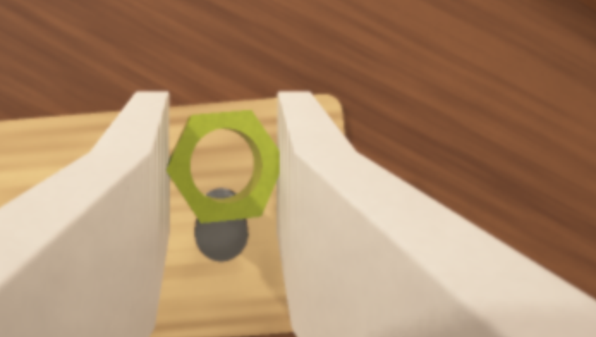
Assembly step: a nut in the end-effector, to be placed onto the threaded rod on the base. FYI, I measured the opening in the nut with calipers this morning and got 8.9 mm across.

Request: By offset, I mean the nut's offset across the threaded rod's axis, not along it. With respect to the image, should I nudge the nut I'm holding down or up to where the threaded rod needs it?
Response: down
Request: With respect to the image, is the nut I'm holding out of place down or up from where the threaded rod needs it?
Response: up
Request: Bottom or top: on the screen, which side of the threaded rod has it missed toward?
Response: top
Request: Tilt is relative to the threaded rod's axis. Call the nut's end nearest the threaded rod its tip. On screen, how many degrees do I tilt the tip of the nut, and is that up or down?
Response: 4.6°, up
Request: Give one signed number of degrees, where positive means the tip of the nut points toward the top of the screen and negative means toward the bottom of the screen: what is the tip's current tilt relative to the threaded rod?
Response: -4.6
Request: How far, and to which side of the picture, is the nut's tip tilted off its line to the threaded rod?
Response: 6.6° to the left
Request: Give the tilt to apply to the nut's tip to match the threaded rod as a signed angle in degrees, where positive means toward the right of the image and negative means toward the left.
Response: +6.6°
